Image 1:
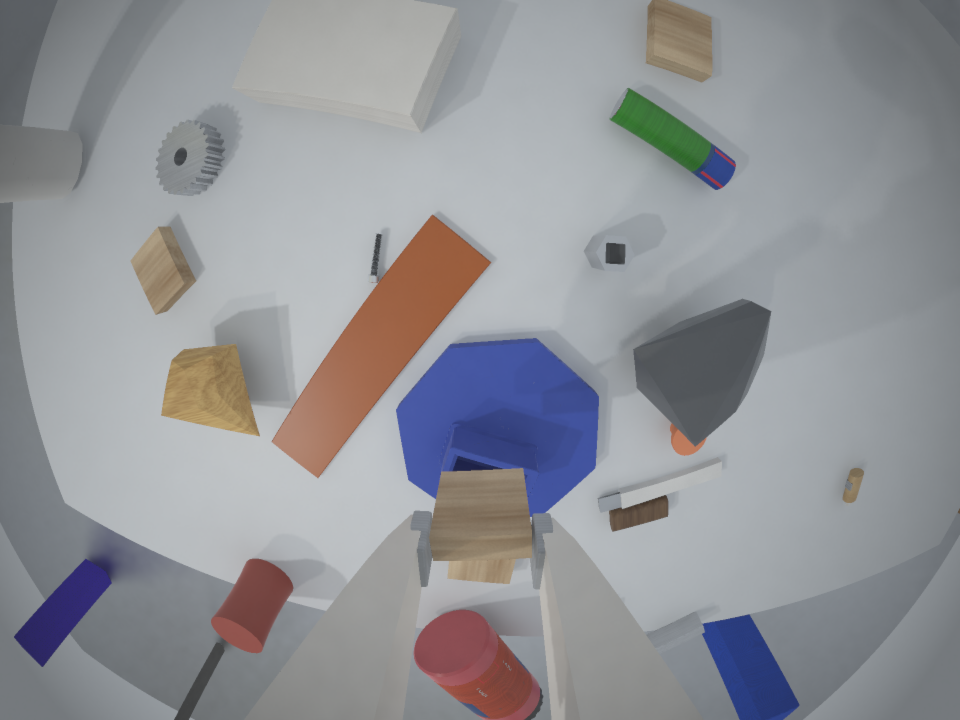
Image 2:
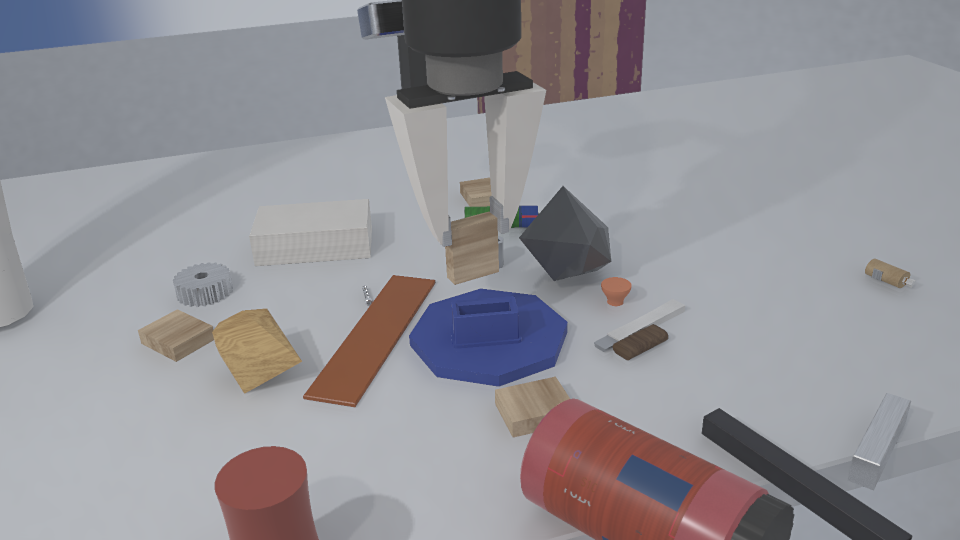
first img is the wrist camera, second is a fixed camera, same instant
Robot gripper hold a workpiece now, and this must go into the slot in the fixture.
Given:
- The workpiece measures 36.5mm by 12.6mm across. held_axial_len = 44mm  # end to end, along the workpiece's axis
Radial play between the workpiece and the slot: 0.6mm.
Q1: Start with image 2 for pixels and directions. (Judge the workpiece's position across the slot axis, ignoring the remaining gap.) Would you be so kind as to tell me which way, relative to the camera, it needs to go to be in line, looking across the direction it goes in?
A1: Toward the camera
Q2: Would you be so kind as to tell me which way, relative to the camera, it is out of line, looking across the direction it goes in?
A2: Away from the camera
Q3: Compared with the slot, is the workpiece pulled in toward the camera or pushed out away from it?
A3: Pushed out
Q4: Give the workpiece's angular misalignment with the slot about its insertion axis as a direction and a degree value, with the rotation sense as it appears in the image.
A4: anticlockwise 22 deg
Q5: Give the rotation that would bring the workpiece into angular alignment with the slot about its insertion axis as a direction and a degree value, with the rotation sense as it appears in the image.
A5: clockwise 22 deg
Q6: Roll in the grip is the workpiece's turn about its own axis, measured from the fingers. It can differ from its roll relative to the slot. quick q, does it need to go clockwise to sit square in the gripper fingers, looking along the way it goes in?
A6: yes
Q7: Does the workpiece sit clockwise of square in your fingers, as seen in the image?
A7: No
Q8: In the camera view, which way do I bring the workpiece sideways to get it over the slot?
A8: To the right
